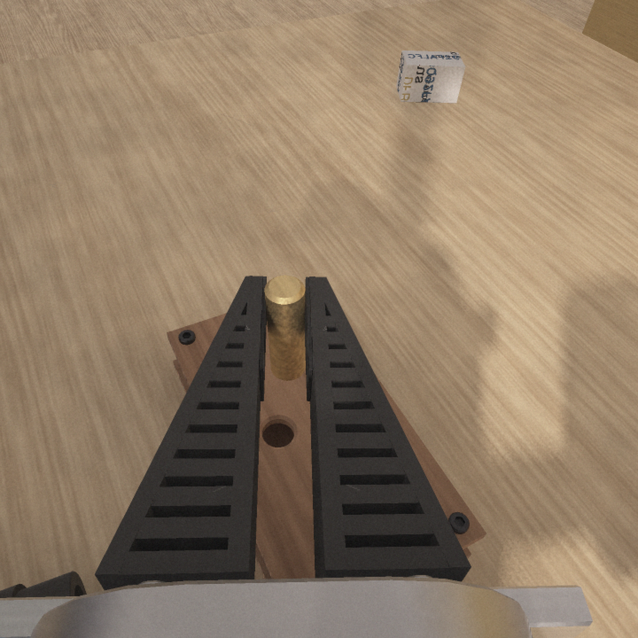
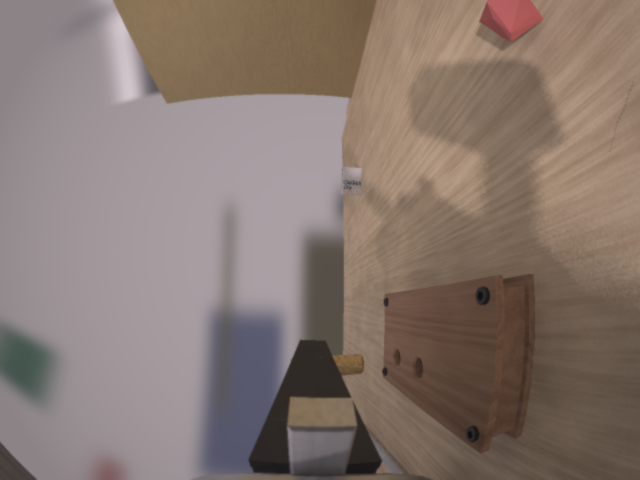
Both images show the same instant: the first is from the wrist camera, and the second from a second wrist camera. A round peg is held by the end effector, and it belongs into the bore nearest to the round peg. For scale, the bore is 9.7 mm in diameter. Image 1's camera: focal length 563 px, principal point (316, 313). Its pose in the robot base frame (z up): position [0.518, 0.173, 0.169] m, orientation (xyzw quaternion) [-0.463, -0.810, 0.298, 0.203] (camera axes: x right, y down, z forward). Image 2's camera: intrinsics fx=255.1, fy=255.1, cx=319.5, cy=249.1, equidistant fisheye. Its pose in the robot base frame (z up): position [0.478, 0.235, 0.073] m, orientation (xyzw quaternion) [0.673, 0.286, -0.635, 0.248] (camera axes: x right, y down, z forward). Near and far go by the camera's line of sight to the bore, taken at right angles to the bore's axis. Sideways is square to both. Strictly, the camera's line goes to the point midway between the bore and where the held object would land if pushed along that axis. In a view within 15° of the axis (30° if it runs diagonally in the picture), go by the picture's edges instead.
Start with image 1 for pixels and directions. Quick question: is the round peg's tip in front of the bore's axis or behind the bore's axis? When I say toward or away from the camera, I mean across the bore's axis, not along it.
behind

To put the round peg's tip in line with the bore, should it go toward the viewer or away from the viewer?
toward

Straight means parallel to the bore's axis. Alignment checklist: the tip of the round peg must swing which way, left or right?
left

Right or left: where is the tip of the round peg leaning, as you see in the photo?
right
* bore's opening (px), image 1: (278, 431)
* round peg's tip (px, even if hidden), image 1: (288, 368)
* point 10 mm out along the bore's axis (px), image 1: (278, 413)
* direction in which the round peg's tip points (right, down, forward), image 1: [-0.01, 0.67, 0.74]
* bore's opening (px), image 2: (417, 368)
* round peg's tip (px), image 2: (362, 363)
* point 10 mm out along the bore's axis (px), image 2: (398, 370)
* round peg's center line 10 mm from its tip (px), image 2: (340, 365)
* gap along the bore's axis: 26.4 mm
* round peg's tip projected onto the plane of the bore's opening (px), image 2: (416, 359)
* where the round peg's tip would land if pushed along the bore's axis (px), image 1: (286, 420)

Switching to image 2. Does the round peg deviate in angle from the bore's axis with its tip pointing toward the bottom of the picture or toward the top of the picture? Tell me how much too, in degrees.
up, 2 degrees

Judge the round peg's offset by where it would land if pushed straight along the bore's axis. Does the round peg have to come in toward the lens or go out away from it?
in

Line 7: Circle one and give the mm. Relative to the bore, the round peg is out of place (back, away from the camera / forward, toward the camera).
Back, away from the camera, 1.3 mm
